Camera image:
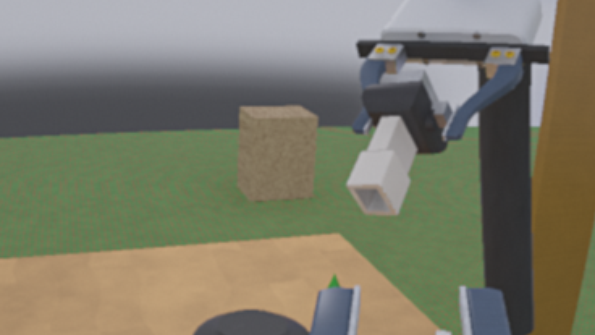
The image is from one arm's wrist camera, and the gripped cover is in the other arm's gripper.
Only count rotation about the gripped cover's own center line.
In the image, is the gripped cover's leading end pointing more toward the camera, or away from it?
toward

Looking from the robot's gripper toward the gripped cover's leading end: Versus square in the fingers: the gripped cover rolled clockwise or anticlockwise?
clockwise
